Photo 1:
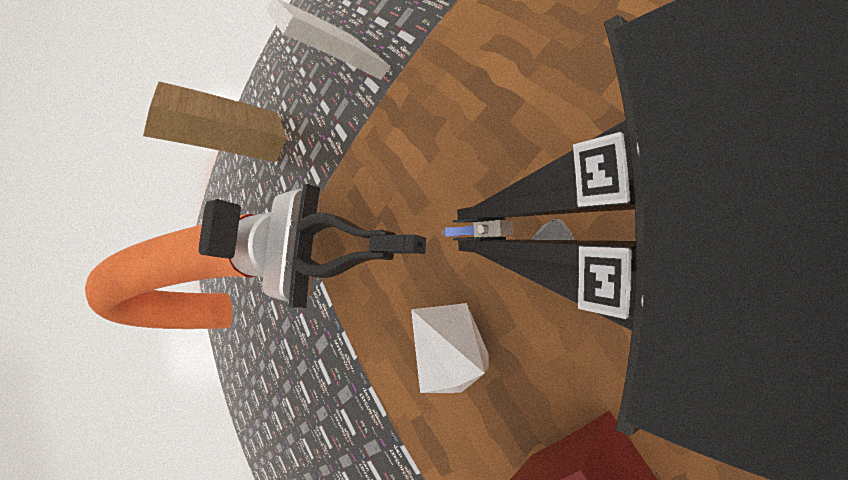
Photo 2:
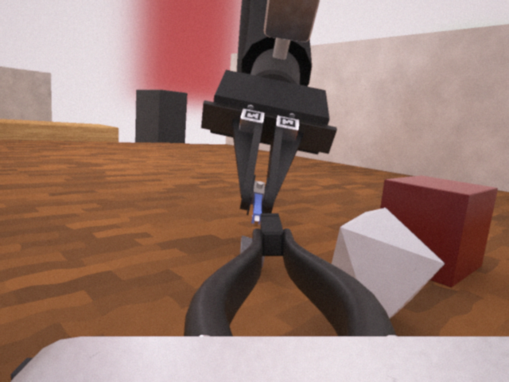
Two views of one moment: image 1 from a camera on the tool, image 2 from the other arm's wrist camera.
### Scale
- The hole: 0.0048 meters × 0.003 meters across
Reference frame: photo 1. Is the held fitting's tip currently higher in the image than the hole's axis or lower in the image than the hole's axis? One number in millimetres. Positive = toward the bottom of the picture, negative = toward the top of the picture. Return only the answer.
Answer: -6
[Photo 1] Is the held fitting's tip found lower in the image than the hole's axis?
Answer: No
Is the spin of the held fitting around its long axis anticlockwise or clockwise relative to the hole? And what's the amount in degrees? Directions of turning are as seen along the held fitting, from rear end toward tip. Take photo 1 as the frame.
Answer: Can't tell exactly from this view: somewhere between 0 degrees and 30 degrees anticlockwise. I'd look again from closer, or from another side.
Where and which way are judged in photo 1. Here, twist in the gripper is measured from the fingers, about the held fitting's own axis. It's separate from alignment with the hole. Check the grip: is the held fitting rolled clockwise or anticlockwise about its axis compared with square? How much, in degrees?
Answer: Unclear from this view: probably between 17 degrees clockwise and 13 degrees anticlockwise. A closer look or another angle would help.
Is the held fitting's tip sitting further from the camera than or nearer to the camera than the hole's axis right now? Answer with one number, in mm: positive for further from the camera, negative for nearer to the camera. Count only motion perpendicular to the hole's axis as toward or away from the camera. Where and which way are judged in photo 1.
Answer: 5
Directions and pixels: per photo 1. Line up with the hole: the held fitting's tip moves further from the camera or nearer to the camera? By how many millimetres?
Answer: Nearer, 5 mm
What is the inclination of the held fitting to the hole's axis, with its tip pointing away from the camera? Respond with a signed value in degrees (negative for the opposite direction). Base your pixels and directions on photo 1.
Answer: 18
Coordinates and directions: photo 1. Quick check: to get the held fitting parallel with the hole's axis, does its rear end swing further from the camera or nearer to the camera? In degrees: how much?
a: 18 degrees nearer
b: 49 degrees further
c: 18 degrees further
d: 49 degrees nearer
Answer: c
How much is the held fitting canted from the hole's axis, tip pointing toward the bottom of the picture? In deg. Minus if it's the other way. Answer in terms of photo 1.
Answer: 1
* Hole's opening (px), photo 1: (420, 244)
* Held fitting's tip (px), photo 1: (444, 232)
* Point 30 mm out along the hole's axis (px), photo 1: (466, 243)
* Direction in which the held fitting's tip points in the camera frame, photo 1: [-0.54, 0.02, 0.84]
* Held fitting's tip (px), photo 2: (256, 223)
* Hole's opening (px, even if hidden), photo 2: (269, 223)
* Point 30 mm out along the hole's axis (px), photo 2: (267, 210)
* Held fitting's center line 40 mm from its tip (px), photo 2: (258, 191)
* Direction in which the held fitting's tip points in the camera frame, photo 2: [-0.04, 0.46, -0.89]
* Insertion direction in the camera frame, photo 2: [0.00, 0.17, -0.99]
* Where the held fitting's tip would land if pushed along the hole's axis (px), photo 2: (256, 230)
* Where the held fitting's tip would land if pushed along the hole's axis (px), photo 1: (425, 233)
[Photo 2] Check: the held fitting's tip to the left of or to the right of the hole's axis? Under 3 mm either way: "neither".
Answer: Left
